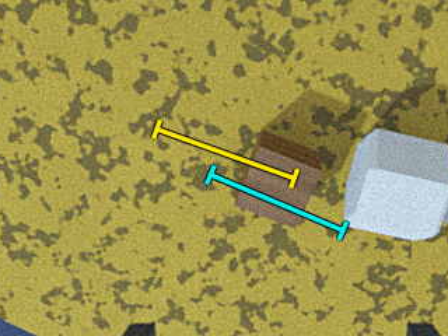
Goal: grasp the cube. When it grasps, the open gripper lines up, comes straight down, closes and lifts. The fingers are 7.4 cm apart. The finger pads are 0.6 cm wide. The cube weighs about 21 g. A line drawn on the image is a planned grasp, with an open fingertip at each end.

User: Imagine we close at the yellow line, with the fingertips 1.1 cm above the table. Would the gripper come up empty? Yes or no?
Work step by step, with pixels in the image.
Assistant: Open fingertips: [156, 129] and [294, 178]
Way in: a finger hits the cube at [297, 188].
Answer: Yes
